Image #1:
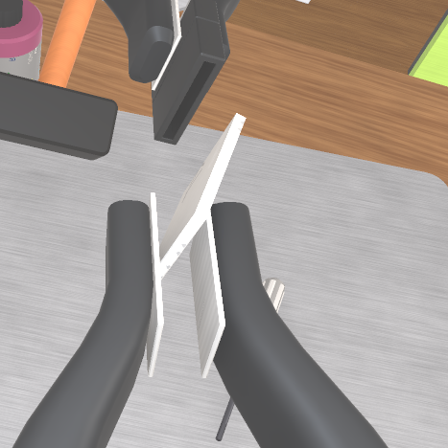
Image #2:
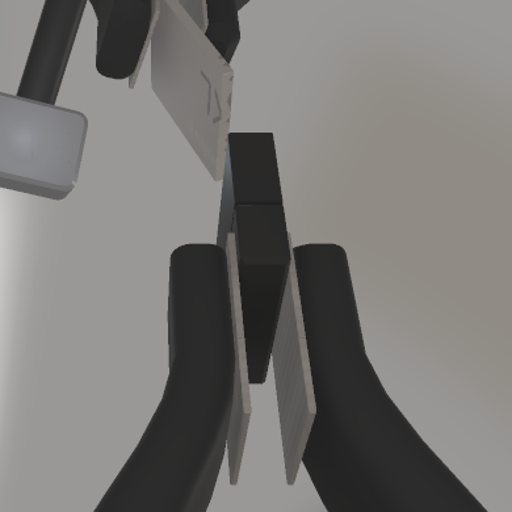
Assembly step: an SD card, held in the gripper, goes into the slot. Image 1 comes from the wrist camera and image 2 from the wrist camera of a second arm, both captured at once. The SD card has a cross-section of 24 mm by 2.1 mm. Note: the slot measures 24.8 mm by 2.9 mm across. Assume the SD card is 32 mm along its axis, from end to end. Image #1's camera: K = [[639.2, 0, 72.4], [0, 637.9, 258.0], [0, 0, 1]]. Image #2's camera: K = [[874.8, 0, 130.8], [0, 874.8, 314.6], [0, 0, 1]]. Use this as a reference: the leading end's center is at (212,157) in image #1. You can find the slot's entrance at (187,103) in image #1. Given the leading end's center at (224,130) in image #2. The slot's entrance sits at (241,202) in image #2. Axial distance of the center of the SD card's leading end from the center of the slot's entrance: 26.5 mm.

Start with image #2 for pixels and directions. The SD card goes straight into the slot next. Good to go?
Not yet. Swing the SD card's rear end 22° right, pivoting on its leading end. Shift the SD card 1.5 mm right and 8.4 mm towards the camera. Then push it straight in.

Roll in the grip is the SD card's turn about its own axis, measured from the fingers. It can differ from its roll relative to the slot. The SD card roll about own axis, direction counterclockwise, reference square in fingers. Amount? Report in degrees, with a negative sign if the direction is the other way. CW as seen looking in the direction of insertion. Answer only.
-19
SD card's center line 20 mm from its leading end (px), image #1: (187,217)
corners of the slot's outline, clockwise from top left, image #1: (204,61), (216,64), (172,140), (162,137)
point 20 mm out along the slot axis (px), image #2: (232,116)
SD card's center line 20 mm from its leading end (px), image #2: (179,68)
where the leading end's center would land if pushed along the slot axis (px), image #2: (234,240)
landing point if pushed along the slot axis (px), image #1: (202,75)
